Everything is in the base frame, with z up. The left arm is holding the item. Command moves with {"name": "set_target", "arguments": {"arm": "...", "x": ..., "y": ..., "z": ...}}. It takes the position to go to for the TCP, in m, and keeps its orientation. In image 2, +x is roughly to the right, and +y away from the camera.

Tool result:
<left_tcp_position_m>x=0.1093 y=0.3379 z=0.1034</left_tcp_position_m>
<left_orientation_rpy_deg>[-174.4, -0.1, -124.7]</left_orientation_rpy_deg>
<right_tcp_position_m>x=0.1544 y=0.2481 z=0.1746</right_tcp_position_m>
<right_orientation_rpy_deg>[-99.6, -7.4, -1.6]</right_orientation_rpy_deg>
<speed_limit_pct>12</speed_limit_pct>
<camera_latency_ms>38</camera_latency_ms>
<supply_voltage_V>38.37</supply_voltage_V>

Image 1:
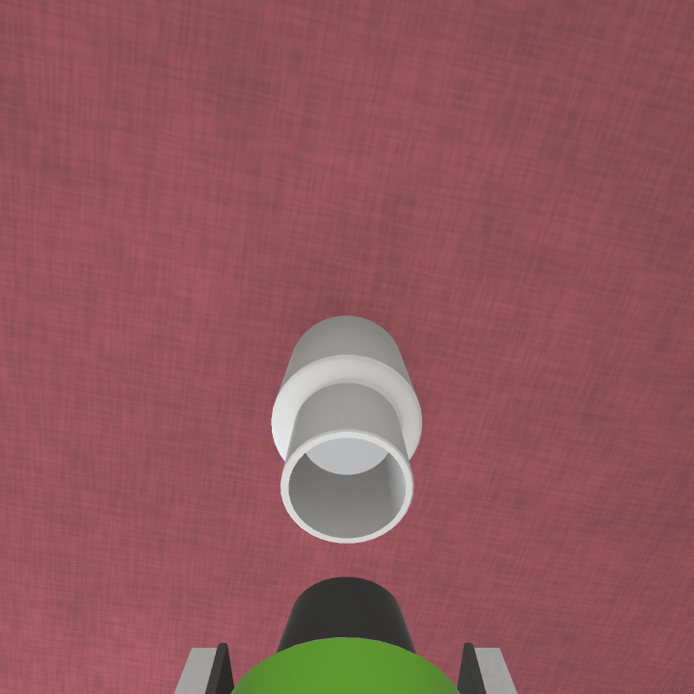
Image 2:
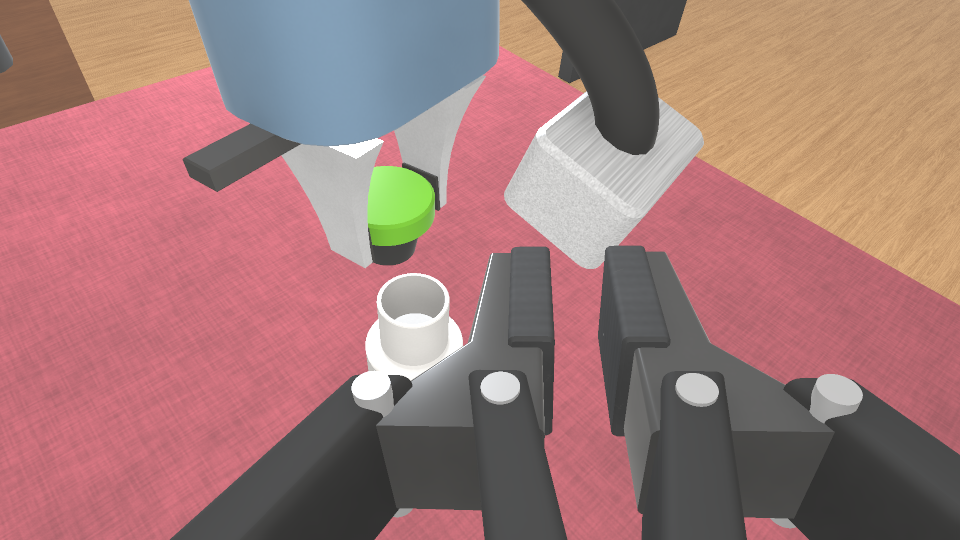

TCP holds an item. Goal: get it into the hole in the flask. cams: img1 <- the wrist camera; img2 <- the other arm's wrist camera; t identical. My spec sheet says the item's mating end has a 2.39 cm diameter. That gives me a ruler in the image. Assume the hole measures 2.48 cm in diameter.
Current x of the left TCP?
0.1093
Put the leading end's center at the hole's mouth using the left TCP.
{"name": "set_target", "arguments": {"arm": "left", "x": 0.1186, "y": 0.3312, "z": 0.0823}}
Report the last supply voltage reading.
38.37 V
